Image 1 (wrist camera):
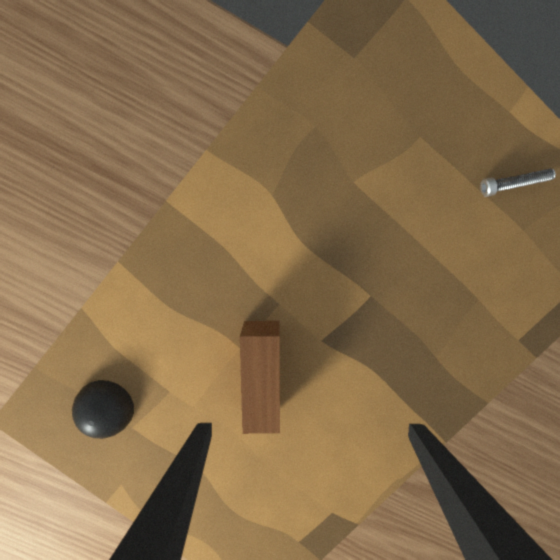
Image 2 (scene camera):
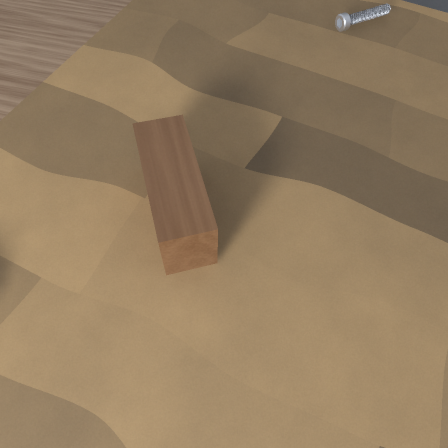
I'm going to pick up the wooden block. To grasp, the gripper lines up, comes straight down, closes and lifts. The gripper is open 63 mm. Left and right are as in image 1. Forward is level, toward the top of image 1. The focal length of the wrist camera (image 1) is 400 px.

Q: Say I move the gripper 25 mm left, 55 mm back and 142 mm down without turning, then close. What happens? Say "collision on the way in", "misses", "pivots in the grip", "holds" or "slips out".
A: holds
